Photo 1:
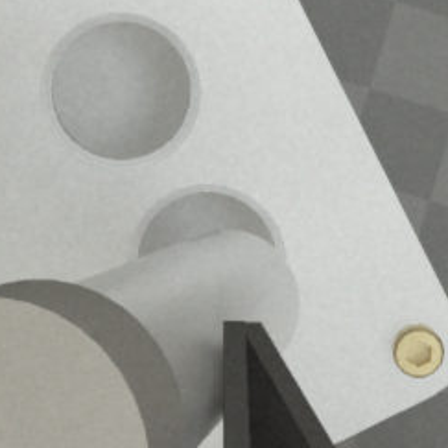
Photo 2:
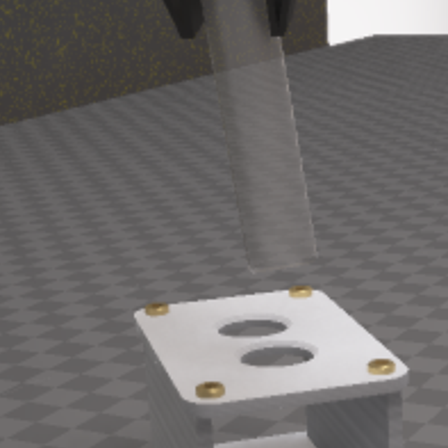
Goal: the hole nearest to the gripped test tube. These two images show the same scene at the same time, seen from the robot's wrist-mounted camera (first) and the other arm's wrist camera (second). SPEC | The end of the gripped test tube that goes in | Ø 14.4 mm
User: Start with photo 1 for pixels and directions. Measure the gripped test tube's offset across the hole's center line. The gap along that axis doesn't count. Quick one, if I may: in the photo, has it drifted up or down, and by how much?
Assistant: Up, 0.8 mm

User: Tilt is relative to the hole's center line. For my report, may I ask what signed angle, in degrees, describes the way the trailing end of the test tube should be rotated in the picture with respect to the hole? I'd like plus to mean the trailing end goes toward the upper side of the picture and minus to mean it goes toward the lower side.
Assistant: -9.9°

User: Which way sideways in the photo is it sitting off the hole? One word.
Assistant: right

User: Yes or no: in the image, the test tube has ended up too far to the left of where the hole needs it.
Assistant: No

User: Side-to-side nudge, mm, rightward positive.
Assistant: -2.2 mm

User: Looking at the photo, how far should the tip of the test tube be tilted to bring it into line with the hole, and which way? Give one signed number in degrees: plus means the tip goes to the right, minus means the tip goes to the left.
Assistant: -9.3°

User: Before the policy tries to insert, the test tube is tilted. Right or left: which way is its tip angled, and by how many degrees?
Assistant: Right, 9.3 degrees
